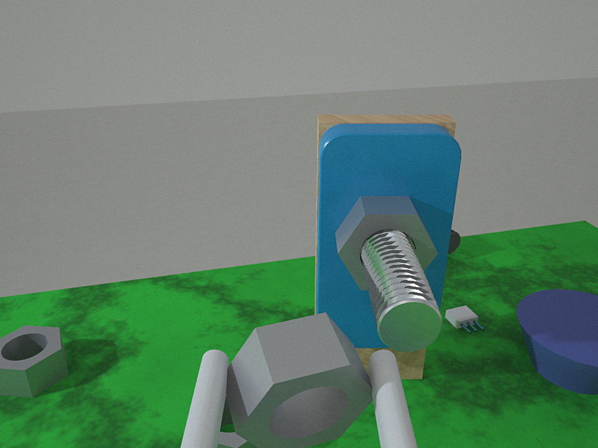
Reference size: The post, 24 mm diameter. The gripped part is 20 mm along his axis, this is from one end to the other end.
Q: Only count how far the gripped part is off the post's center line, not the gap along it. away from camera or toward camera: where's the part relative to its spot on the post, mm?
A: toward camera, 7.6 mm
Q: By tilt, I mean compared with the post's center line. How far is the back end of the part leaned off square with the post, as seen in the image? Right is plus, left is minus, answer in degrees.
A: 15°
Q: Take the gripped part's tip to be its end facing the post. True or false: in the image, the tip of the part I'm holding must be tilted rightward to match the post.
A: True
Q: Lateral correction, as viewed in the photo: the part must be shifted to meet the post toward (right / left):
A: Right
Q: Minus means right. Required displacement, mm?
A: -41.9 mm
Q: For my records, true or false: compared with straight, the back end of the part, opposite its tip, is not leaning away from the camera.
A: False
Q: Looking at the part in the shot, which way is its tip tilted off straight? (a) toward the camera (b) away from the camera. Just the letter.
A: a
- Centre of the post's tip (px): (410,327)
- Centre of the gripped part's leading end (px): (289,359)
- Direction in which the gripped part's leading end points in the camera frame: [-0.30, -0.60, 0.74]
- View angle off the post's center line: 39°
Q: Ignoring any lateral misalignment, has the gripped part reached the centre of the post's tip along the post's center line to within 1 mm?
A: No
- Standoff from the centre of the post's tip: 17.9 mm
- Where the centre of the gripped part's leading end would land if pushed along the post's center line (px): (290,325)
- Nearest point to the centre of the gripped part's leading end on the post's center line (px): (420,361)
